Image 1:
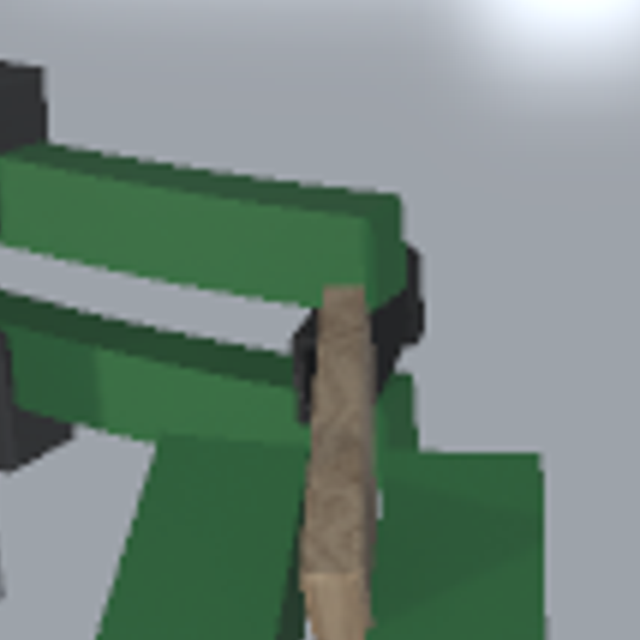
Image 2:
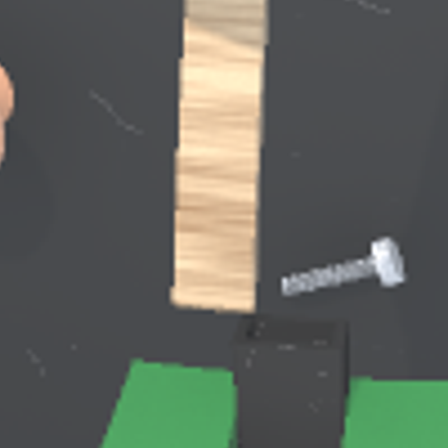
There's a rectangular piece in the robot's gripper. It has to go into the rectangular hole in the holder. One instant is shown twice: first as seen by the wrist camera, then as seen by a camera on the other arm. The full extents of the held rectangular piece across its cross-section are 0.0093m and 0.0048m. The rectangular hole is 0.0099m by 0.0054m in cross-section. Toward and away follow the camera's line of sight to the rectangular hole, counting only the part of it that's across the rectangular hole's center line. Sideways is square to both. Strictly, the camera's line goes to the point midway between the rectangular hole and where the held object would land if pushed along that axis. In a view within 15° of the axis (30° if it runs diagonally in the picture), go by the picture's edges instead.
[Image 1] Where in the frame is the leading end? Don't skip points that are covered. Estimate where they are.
(348, 319)

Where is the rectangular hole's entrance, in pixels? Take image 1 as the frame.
(326, 383)

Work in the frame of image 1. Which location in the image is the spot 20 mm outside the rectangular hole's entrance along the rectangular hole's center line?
(284, 448)

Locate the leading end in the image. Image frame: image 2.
(215, 306)

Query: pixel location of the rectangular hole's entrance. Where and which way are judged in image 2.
(291, 331)

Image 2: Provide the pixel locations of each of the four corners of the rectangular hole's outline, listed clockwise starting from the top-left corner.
(252, 318), (336, 323), (331, 344), (244, 338)

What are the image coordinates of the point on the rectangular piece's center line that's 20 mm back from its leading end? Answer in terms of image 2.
(219, 152)

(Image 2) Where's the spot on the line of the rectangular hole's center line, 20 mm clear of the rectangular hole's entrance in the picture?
(286, 182)

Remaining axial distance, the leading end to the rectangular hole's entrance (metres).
0.0009 m

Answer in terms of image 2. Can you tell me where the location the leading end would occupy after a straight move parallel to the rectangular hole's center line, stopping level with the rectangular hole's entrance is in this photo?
(215, 312)

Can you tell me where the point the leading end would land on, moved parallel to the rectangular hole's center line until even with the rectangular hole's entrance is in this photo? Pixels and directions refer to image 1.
(350, 316)

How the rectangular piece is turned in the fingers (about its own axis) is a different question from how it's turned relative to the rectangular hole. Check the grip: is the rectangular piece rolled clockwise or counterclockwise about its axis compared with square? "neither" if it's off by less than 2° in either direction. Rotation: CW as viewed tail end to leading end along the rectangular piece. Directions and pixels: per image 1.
Counterclockwise

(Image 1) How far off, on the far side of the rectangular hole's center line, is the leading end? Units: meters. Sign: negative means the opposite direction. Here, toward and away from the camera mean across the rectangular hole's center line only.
-0.0100

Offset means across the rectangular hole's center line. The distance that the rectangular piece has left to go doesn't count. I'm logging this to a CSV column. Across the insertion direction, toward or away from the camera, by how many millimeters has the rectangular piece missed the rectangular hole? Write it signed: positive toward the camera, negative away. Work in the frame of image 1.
10.0
